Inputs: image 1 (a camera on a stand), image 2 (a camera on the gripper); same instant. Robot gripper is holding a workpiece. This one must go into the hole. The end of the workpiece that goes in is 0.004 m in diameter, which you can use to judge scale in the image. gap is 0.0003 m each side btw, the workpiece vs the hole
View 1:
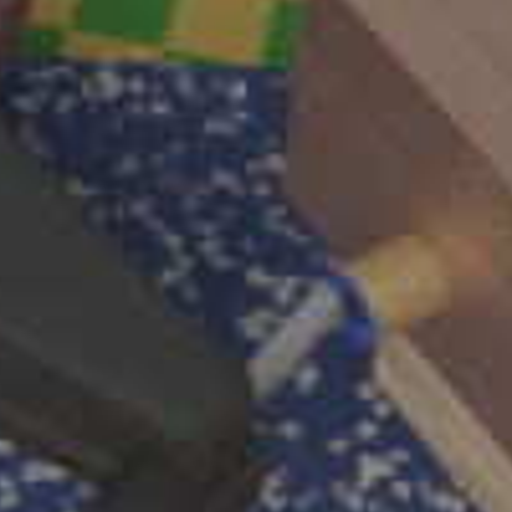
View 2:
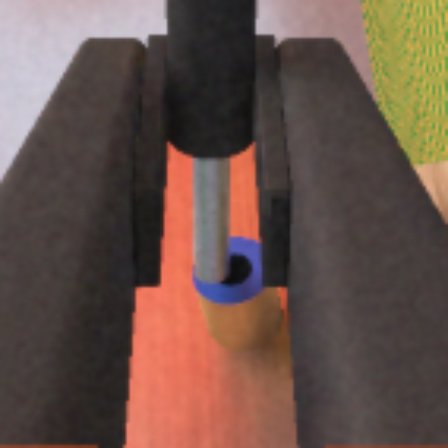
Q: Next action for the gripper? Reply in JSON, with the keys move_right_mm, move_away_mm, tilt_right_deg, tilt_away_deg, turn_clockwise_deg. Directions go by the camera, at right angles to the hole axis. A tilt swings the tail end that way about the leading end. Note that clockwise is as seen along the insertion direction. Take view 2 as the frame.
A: {"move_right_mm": 2.5, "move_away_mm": 1.3, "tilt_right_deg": -13, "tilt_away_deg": -14, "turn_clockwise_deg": 0}
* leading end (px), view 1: (334, 293)
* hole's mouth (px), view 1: (353, 309)
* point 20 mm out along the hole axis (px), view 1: (202, 392)
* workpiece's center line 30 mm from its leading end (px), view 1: (157, 494)
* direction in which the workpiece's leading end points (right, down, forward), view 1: [0.66, -0.66, 0.36]
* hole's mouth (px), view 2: (232, 269)
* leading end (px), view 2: (211, 276)
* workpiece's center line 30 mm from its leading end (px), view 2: (211, 32)
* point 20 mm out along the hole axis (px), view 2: (201, 151)
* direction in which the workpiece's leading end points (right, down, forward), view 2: [0.00, 0.88, 0.48]
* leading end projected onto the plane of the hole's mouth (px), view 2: (213, 284)
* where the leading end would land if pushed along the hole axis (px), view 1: (345, 286)
